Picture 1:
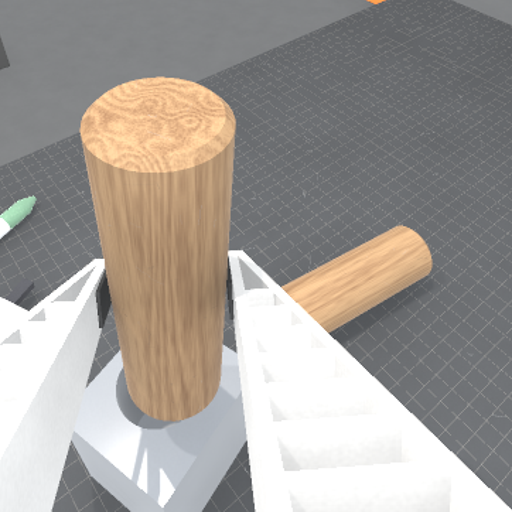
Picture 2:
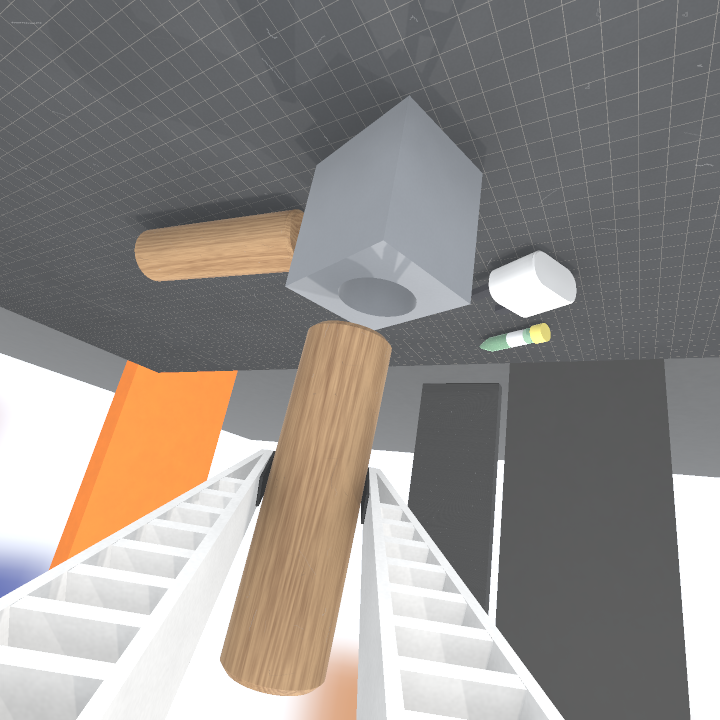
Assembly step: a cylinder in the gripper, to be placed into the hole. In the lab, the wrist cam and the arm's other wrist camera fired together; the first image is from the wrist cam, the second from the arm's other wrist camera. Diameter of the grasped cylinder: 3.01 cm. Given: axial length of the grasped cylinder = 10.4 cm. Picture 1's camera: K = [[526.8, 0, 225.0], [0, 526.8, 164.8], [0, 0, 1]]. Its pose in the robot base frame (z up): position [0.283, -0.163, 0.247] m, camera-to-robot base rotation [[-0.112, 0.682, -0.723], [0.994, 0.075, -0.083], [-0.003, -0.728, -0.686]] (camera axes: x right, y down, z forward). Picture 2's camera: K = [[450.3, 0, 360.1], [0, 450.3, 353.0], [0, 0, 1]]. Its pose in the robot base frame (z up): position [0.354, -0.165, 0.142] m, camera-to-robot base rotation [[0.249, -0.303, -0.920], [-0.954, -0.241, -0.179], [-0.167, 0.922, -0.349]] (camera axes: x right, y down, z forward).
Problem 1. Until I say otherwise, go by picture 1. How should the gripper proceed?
Tilt the cylinder's tail end 3° left, pivoting on its tip. Move the cylinder 5.6 mm left and 7.8 mm to the far side. Then slide it straight in.
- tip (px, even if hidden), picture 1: [174, 376]
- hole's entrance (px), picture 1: [158, 384]
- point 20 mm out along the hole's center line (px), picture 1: [153, 358]
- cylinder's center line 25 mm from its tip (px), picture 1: [171, 334]
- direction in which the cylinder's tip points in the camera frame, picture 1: [-0.03, 0.75, 0.66]
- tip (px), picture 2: [350, 336]
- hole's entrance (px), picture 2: [377, 298]
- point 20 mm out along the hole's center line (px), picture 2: [368, 346]
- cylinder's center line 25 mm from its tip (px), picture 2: [334, 404]
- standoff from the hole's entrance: 20.1 mm
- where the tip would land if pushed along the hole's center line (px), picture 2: [360, 287]
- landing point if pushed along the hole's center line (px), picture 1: [178, 402]
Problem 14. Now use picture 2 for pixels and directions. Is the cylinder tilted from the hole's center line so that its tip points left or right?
right
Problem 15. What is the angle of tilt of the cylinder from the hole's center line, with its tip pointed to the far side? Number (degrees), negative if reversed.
-2
